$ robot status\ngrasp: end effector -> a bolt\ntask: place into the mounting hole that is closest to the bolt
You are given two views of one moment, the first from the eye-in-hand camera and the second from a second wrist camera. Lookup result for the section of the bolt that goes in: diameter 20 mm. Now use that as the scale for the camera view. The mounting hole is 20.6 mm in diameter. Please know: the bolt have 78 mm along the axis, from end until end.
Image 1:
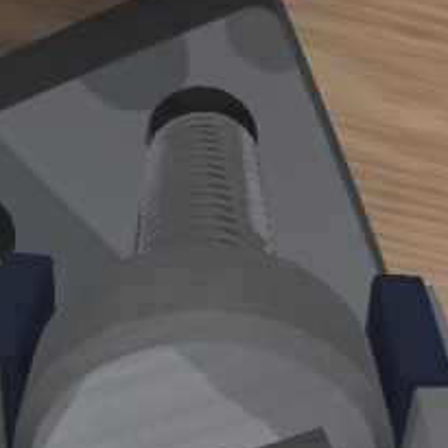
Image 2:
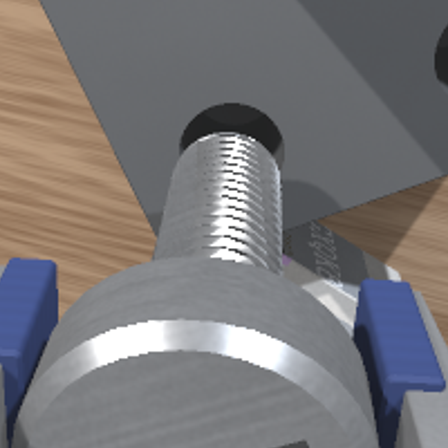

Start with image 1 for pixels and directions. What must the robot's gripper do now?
Shift the bolt 0.6 mm to the left and 0.6 mm away from the viewer. Then slide it straight in.
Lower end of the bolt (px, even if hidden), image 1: (203, 163)
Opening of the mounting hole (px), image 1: (201, 139)
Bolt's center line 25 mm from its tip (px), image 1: (203, 231)
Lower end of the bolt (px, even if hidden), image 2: (226, 180)
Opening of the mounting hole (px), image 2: (231, 153)
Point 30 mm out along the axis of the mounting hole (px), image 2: (228, 221)
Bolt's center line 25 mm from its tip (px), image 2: (219, 244)
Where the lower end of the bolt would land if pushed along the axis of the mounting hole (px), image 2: (228, 155)
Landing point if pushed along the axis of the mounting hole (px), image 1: (205, 137)
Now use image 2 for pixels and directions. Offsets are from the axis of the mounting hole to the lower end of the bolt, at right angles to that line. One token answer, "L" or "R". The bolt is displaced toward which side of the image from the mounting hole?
L
